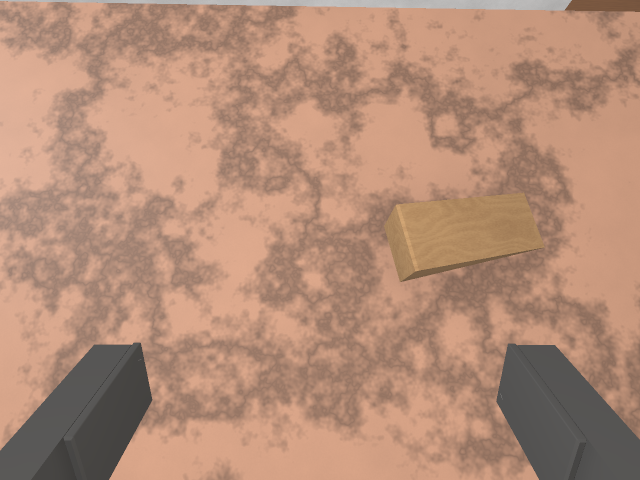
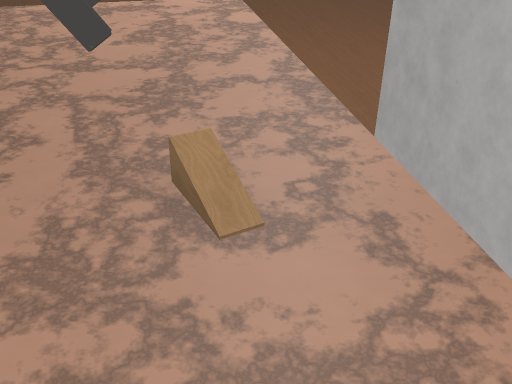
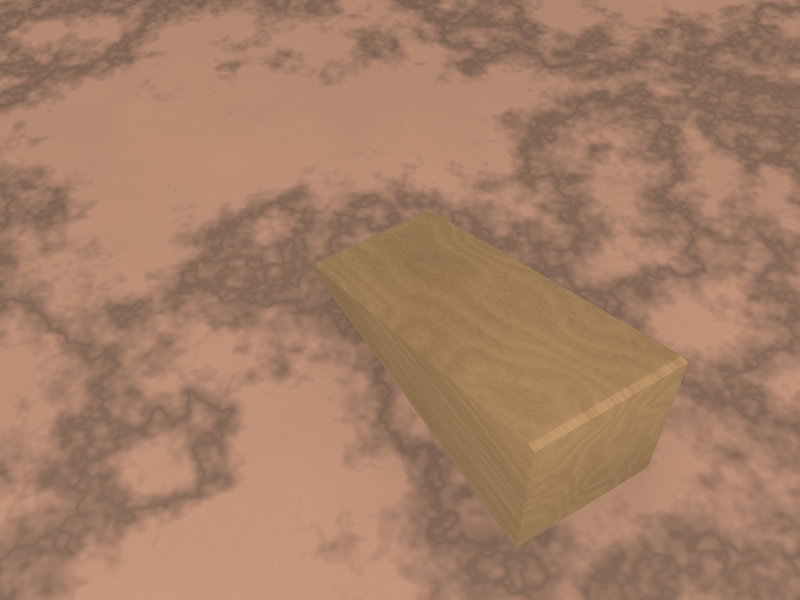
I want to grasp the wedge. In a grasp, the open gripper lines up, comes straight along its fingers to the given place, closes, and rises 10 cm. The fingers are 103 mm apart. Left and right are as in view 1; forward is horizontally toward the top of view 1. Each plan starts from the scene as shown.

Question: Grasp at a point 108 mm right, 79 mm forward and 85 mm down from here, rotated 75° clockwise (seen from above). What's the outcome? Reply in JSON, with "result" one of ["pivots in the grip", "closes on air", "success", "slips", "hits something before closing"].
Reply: {"result": "closes on air"}

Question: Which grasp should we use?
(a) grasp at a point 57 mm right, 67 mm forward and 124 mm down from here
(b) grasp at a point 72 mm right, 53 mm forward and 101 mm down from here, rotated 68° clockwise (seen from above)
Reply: (b)

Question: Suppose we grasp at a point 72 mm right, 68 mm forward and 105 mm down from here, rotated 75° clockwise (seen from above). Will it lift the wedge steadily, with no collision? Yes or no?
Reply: Yes

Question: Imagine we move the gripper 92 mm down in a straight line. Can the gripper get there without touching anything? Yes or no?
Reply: Yes

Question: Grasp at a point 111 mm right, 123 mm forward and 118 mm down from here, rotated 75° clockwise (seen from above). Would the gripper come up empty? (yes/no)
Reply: yes

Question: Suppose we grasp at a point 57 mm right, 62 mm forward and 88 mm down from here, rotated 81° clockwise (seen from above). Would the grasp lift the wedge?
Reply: Yes

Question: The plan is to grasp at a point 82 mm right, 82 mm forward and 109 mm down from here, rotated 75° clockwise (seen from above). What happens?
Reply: It's held firmly, and lifts cleanly.

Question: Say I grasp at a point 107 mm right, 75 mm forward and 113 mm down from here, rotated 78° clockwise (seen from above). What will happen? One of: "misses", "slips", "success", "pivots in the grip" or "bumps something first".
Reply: success

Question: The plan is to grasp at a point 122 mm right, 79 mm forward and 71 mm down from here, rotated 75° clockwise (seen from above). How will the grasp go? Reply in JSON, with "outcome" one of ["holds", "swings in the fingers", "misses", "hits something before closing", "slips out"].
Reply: {"outcome": "misses"}

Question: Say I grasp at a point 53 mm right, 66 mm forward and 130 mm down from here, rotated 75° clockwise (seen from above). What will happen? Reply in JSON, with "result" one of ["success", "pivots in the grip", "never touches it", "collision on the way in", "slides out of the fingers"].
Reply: {"result": "collision on the way in"}
